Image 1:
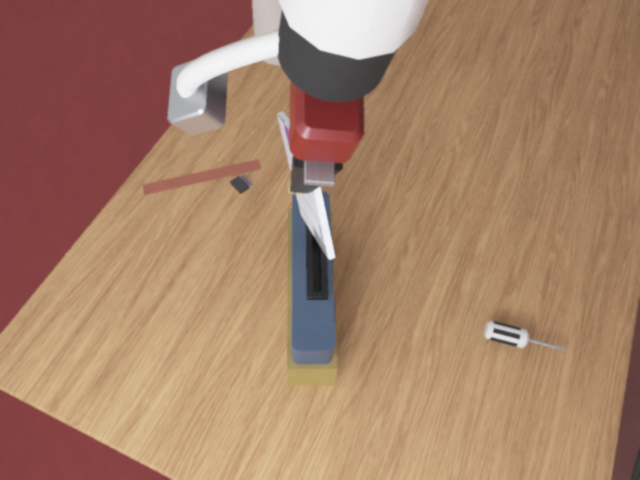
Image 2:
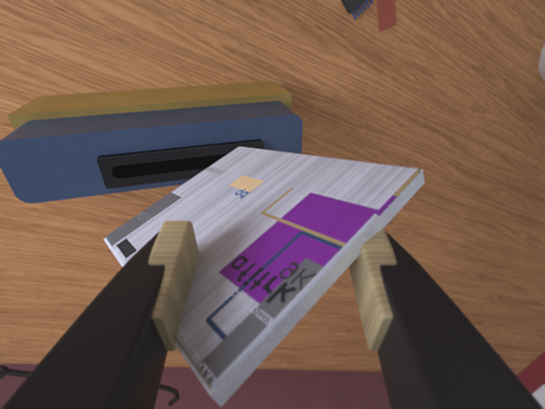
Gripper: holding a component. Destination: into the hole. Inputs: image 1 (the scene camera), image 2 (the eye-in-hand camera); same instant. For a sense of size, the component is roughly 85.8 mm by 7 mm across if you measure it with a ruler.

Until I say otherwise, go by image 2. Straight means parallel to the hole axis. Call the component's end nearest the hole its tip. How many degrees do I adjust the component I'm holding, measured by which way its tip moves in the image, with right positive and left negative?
22°
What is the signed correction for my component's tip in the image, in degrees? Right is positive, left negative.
22°
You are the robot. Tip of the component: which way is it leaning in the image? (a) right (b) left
b
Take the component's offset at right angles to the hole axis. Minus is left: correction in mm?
2.7 mm
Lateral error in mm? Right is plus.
-2.7 mm
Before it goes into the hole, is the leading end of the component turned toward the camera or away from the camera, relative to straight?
away
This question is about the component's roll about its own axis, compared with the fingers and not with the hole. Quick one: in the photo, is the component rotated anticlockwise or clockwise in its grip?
It's rotated anticlockwise in its grip.
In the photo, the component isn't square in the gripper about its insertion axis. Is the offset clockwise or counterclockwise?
Counterclockwise
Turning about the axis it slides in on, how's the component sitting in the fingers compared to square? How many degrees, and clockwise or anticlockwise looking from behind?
27 degrees anticlockwise
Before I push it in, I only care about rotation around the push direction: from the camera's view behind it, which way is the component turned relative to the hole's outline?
Counterclockwise
